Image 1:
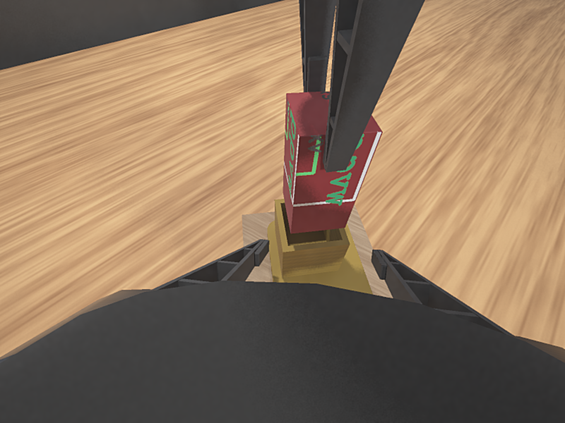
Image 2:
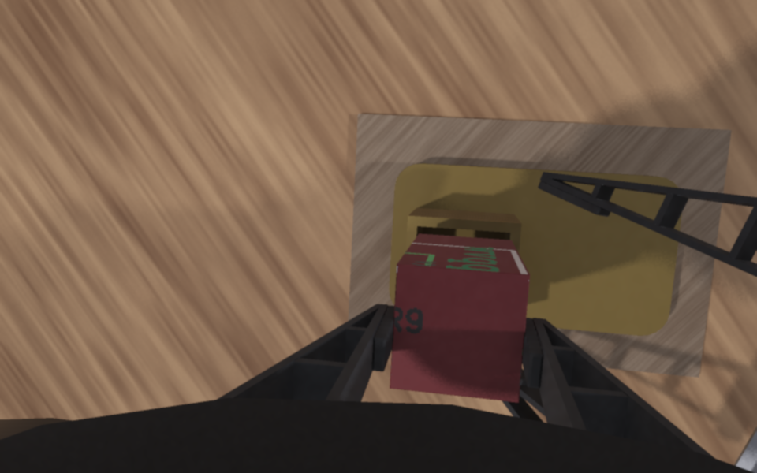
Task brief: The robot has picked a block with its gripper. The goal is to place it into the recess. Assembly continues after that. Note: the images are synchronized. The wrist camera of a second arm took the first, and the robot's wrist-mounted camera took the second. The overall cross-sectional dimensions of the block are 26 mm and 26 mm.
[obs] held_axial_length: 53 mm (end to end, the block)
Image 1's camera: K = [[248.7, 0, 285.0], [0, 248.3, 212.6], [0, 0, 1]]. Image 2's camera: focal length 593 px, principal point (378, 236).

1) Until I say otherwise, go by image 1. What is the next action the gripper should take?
It's lined up and straight, so guide it straight in.
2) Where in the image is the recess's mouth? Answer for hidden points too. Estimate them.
(309, 220)
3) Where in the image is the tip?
(312, 209)
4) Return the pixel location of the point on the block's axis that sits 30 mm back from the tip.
(321, 163)
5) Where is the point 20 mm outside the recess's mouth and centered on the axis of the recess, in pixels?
(314, 195)
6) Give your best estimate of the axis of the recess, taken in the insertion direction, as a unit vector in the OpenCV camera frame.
[-0.03, 0.61, 0.79]
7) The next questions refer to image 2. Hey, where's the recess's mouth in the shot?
(459, 274)
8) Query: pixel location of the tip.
(461, 281)
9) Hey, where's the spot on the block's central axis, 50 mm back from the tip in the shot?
(457, 329)
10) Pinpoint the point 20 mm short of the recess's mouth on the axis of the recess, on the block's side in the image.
(458, 288)
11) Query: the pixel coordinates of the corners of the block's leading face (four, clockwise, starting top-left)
(418, 233), (511, 240), (504, 330), (413, 321)
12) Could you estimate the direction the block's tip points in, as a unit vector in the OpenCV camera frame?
[0.15, -0.12, 0.98]
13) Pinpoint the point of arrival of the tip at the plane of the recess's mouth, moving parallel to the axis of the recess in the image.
(461, 275)
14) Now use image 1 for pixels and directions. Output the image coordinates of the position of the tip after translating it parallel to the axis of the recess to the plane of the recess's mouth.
(310, 221)
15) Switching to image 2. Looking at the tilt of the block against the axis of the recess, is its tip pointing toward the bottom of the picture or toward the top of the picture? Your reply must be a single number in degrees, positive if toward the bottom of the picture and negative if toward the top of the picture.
0
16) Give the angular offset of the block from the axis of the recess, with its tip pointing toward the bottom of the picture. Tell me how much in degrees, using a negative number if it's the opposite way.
0
